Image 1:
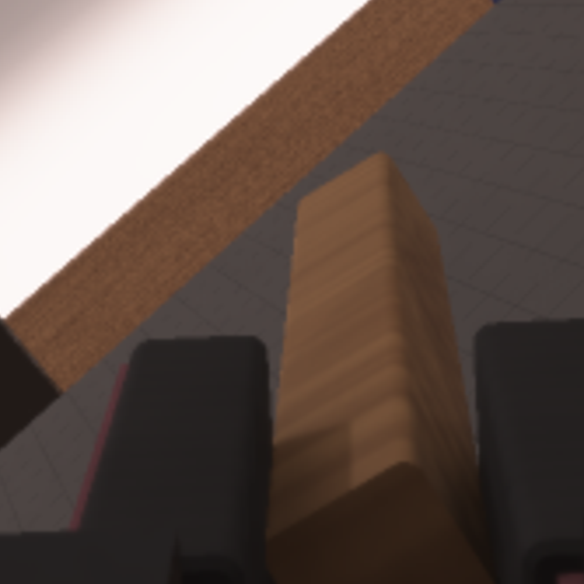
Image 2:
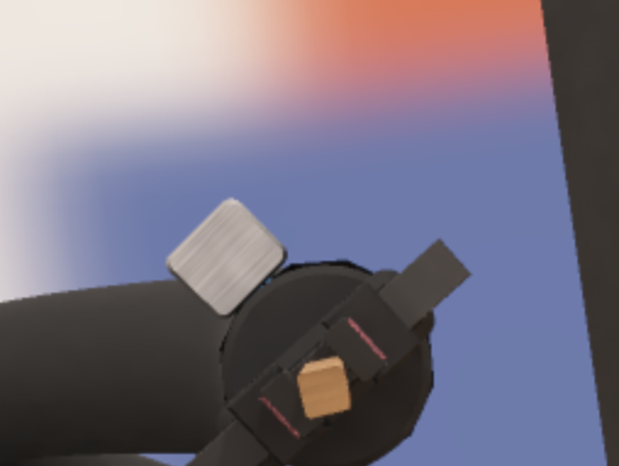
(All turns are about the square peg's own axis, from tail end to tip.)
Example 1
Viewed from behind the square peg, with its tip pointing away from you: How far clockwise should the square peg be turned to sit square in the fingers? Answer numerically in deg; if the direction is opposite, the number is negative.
28.8
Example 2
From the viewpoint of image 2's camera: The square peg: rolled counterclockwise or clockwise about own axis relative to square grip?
clockwise
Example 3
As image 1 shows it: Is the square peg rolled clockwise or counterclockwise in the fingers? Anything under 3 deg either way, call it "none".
counterclockwise
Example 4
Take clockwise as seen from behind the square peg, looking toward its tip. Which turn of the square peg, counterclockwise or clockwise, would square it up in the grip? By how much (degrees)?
clockwise, 28.8 deg
